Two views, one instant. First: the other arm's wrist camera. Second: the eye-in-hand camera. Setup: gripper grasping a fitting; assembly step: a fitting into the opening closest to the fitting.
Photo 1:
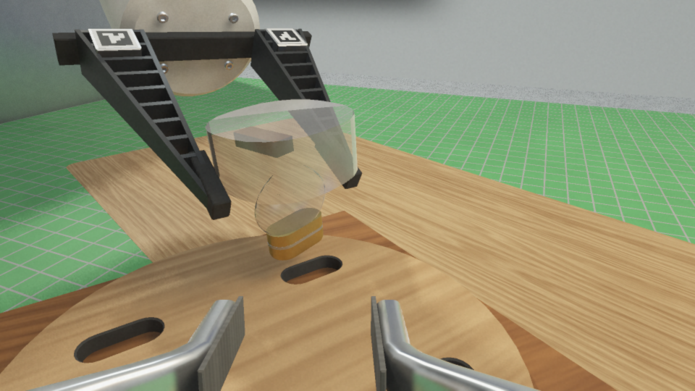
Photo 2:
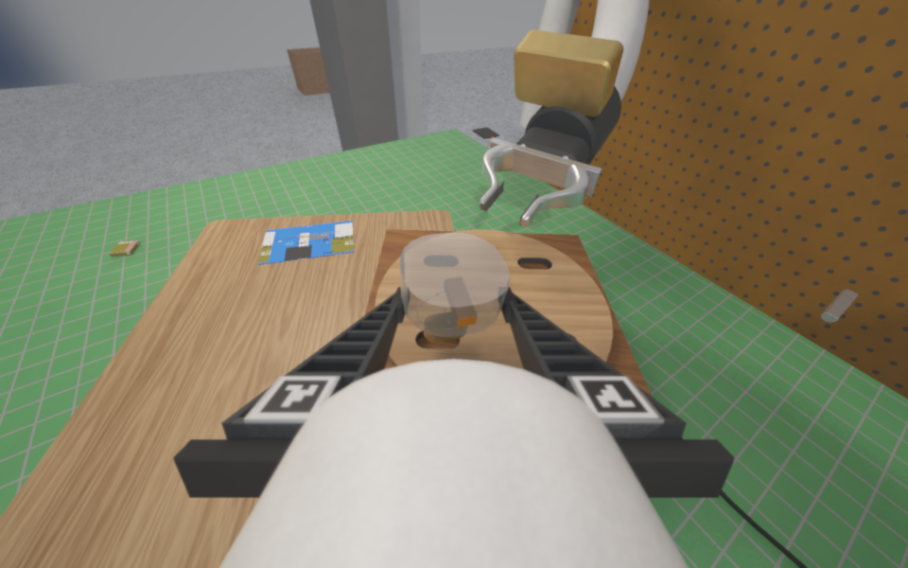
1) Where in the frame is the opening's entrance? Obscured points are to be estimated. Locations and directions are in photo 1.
(312, 269)
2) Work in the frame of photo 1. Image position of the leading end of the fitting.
(297, 244)
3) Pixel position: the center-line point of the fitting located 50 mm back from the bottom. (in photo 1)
(282, 129)
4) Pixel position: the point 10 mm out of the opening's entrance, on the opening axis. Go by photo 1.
(311, 248)
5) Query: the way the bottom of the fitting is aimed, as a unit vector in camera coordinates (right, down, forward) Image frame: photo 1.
[0.06, 0.90, 0.44]
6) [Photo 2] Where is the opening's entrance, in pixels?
(437, 339)
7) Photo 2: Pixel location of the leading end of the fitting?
(445, 332)
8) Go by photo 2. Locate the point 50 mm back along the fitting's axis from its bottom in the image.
(454, 272)
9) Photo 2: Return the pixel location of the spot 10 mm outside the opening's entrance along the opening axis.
(437, 329)
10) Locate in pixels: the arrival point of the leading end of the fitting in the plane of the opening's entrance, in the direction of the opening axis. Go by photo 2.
(445, 343)
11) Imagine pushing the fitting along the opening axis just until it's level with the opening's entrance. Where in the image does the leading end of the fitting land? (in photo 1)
(298, 269)
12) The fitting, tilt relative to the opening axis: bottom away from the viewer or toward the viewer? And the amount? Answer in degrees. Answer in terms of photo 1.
Away, 1 deg
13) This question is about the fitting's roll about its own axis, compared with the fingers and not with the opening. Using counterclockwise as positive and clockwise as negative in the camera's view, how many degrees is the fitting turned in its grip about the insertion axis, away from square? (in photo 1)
+16°
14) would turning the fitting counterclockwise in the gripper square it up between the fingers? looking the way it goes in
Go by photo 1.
no
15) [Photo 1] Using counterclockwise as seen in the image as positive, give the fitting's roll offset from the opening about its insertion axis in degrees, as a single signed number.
16
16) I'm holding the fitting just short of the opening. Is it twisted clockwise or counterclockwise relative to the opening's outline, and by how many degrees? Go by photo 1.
Counterclockwise, 16 degrees.
